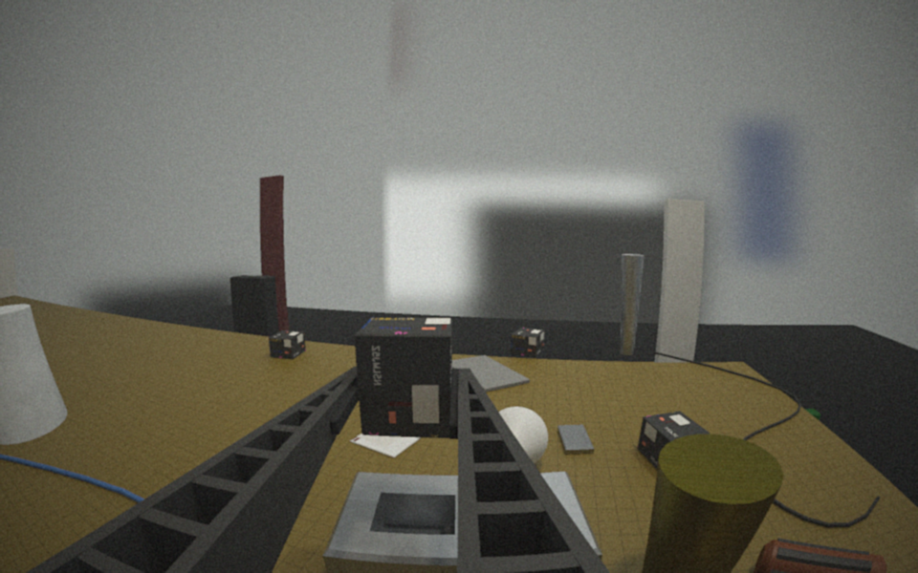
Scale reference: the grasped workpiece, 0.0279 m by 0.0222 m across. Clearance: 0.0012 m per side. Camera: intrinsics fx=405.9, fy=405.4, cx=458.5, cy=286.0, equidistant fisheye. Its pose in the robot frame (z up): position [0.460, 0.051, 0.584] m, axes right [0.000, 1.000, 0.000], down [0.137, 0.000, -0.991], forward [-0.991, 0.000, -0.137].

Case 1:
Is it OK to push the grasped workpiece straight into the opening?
Yes. It's lined up and straight, so guide it straight in.
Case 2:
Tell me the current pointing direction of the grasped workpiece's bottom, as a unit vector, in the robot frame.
[0.00, 0.00, -1.00]
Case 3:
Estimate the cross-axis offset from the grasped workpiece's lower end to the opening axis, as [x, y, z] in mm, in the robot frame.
[-0.1, -0.1, 0.0]
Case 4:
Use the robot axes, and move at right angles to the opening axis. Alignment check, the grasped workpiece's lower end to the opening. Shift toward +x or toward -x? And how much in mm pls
-x, 0.1 mm
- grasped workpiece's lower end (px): (409, 422)
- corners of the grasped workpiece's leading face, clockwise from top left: (376, 407), (450, 409), (449, 438), (364, 435)
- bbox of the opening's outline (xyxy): [369, 492, 455, 535]
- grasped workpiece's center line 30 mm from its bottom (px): (406, 336)
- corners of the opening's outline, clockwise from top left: (380, 492), (455, 494), (455, 535), (369, 531)
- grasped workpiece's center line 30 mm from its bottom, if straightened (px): (406, 336)
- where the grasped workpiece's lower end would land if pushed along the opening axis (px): (415, 513)
